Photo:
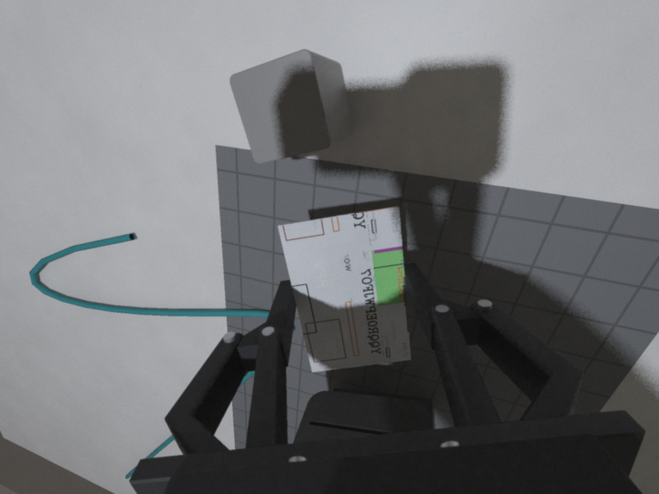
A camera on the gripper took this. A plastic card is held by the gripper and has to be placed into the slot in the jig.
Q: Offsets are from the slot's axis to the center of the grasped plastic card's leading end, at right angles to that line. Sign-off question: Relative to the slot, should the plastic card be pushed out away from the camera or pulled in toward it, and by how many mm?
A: In toward the camera, 17.4 mm
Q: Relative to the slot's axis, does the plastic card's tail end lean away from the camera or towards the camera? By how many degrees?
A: 0°
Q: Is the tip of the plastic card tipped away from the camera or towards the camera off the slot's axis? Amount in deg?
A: 0°
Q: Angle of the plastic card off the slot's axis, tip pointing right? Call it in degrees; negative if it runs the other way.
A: 1
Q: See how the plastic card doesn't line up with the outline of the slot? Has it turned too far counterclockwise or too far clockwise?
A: counterclockwise
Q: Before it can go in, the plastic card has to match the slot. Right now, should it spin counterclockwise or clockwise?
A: clockwise
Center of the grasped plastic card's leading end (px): (361, 365)
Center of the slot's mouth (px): (359, 429)
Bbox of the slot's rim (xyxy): [309, 419, 414, 440]
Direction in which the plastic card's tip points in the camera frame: [0.17, 0.91, 0.39]
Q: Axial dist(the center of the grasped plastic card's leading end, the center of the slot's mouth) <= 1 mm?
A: No
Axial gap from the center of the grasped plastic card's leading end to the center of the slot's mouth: 26.6 mm
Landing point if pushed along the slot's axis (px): (365, 400)
